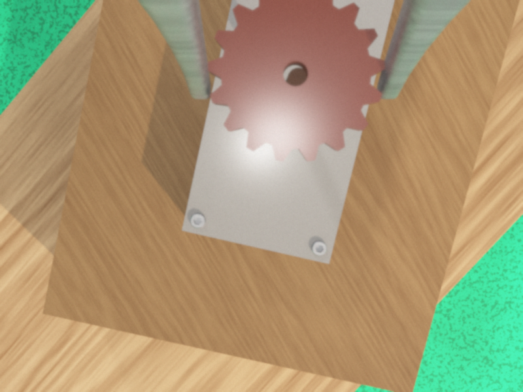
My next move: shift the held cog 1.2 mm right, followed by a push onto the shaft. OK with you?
Yes. It's already straight, so go ahead.

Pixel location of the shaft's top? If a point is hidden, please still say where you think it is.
[298, 78]

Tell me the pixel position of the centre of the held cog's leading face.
[294, 77]

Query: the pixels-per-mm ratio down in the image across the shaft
3.7

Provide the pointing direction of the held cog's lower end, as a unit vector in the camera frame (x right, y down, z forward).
[0.03, -0.12, 0.99]

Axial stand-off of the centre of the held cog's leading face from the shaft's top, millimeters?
Hard to tell from nearly end-on: about 0 to 8 mm. A side view would settle it.

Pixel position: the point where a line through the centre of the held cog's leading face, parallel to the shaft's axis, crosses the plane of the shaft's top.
[294, 78]

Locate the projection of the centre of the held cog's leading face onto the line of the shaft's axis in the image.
[299, 77]
